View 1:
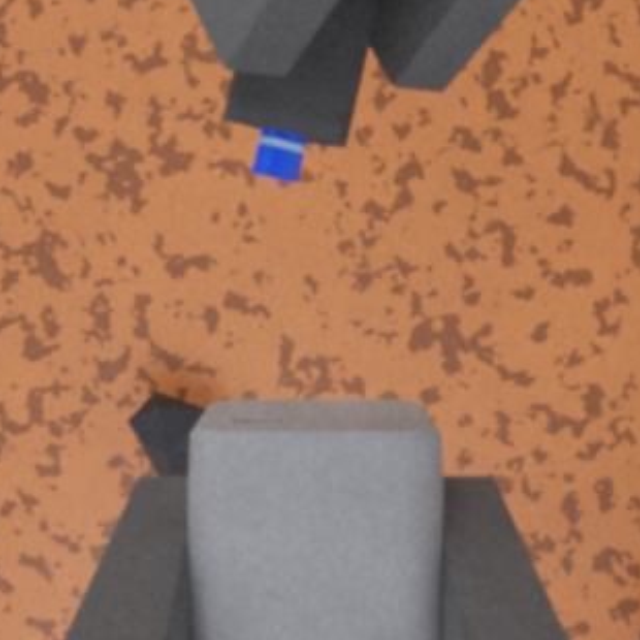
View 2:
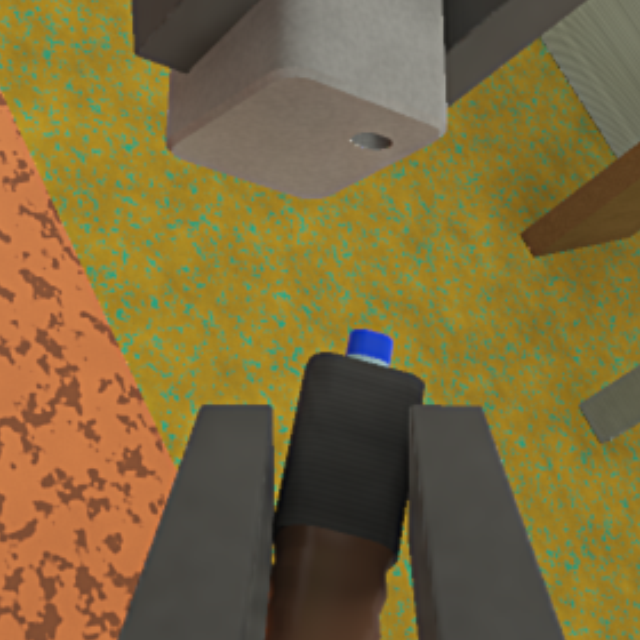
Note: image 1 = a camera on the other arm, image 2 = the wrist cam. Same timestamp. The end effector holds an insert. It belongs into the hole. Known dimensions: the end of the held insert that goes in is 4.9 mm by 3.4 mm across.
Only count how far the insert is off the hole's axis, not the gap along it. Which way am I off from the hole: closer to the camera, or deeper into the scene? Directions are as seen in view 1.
Closer to the camera.
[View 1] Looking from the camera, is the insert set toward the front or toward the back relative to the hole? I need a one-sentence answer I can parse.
It is set toward the front.
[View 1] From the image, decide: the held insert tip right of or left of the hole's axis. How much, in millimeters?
right, 1.6 mm
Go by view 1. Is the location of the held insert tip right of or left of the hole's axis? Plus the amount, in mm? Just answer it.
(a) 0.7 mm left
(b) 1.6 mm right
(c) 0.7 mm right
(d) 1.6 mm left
b
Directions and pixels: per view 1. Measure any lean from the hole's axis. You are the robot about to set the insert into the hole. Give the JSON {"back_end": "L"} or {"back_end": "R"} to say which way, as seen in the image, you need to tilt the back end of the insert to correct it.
{"back_end": "L"}
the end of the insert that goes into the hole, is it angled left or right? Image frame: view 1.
left
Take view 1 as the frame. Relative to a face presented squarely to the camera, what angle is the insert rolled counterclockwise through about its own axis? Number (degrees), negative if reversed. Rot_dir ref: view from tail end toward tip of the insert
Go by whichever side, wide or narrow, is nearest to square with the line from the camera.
24
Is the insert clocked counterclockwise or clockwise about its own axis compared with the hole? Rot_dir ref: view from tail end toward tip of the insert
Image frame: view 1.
counterclockwise
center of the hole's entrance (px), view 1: (258, 420)
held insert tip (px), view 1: (274, 178)
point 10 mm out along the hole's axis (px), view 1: (258, 321)
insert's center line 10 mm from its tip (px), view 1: (296, 81)
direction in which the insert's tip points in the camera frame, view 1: [-0.22, 0.97, -0.04]
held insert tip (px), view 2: (371, 337)
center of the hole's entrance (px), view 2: (371, 141)
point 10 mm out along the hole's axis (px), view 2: (372, 220)
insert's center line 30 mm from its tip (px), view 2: (320, 619)
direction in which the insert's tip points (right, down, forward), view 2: [0.18, -0.80, 0.57]
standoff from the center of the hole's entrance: 24.5 mm
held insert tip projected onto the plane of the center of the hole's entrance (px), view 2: (369, 132)
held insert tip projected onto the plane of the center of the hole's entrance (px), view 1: (274, 422)
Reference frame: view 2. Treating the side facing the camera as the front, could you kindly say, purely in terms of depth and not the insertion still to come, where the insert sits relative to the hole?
In front of it
